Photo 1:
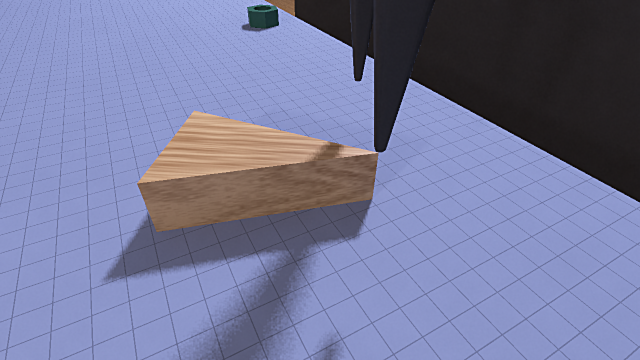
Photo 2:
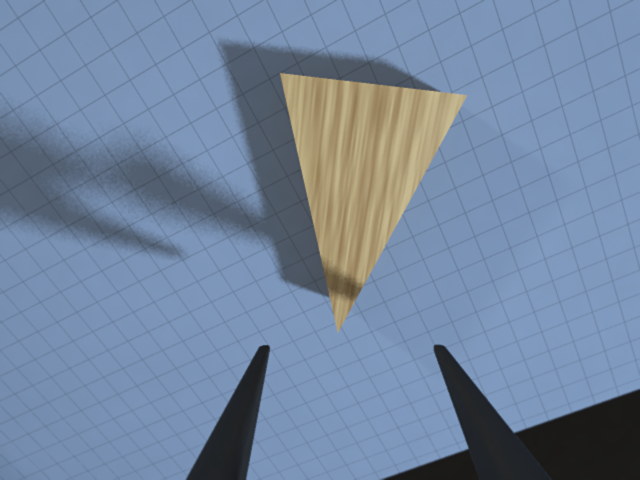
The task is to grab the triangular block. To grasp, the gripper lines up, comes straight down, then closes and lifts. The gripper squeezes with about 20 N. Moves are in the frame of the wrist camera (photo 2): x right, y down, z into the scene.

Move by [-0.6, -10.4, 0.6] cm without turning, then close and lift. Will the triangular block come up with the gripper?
No.

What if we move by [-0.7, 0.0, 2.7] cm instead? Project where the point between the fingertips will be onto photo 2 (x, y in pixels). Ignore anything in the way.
[331, 333]

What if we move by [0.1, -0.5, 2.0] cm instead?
[350, 325]

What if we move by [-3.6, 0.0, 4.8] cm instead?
[277, 324]

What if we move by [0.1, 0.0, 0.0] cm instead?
[355, 348]

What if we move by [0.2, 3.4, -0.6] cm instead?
[357, 436]

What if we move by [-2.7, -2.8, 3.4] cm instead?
[293, 273]
